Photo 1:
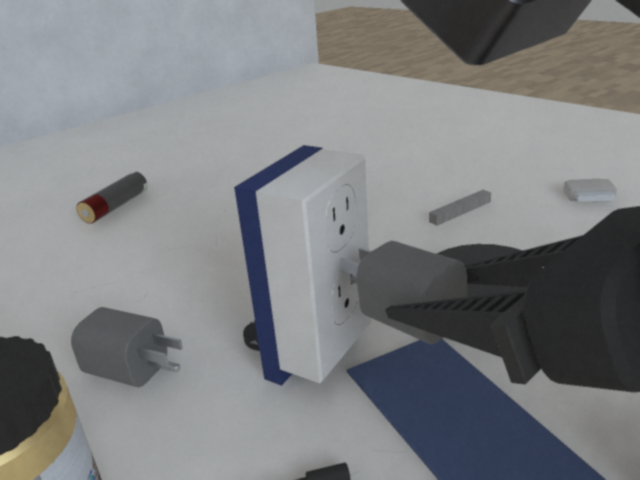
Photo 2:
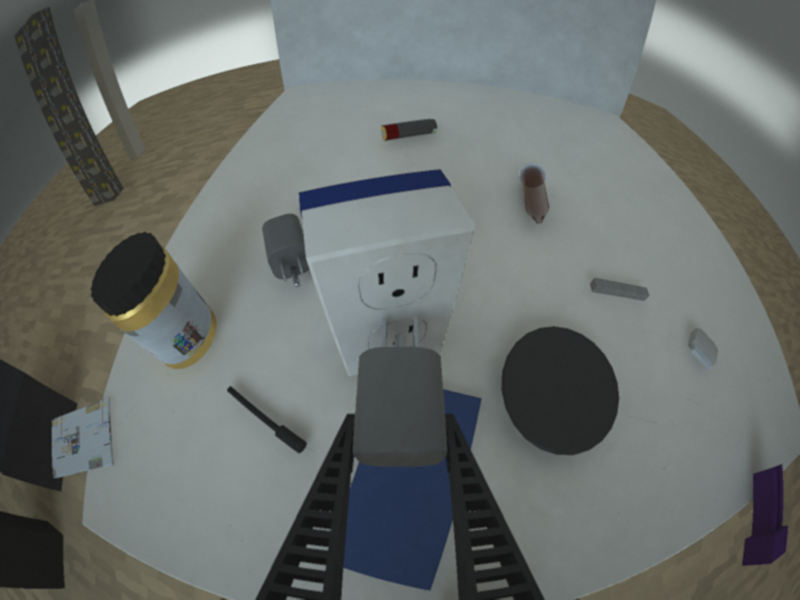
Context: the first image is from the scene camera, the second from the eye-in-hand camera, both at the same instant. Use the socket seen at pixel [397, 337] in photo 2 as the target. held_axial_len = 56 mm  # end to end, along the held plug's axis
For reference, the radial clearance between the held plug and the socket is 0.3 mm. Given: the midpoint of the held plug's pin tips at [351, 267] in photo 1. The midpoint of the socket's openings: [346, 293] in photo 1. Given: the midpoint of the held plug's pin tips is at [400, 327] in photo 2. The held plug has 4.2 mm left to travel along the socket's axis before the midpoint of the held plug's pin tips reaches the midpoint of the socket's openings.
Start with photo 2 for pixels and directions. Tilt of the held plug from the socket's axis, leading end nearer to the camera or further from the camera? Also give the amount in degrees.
Further, 7°
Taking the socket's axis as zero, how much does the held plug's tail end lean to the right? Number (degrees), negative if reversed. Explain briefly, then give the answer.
Leading end at [400, 327]
50 mm back along its center line: [400, 443]
If it were straight, that would be at [436, 439]
The difference has a component of 34.9 px to the left
At about 2.75 px/mm, that's 34.9 / 2.75 = 12.7 mm
Its tail end leans asin(12.7 / 50) = 15° that way, so its leading end points to the right
=> -15
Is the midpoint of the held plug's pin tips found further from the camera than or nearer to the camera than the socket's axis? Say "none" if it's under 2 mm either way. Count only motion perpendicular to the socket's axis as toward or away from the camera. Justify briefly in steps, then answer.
Photo 2: leading end at [400, 327], socket at [397, 337]
Photo 1: leading end at [351, 267], socket at [346, 293]
Let g be the gap along the axis, d the offset away from photo 2's camera, and s the offset to the right in photo 2
s ≈ 2.2 mm
In photo 2 it looks -3.5 mm out along the axis: 0.9 g + 0.44 d = -3.5
In photo 1 it looks -13.0 mm across the axis (down is positive): 0.69 d - 0.73 s = -13.0
Solving: g = 4.2 mm, d = -16.5 mm
=> Nearer
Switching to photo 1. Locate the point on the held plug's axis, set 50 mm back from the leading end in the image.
[434, 298]
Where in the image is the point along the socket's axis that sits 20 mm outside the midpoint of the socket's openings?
[381, 303]
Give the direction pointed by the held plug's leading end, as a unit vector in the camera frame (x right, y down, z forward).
[-0.68, -0.24, 0.70]
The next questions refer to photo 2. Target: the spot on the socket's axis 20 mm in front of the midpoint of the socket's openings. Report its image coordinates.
[409, 374]
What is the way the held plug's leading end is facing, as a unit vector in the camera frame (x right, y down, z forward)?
[0.00, -0.78, 0.62]
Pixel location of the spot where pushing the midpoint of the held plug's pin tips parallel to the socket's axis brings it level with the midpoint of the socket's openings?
[397, 319]
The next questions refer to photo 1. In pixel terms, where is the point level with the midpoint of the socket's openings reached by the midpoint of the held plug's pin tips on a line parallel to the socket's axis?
[344, 265]
